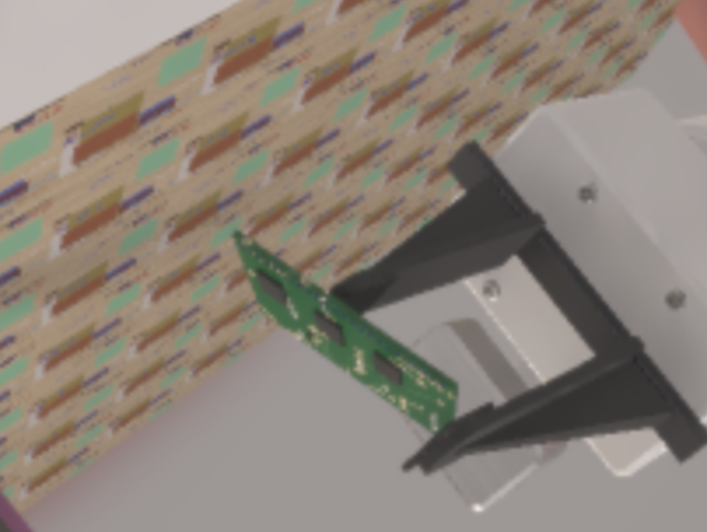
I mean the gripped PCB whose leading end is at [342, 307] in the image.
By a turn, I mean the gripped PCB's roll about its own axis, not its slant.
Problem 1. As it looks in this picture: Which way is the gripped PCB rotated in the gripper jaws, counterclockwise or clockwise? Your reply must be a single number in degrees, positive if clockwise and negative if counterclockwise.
-18.2
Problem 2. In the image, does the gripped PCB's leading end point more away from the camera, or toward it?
toward
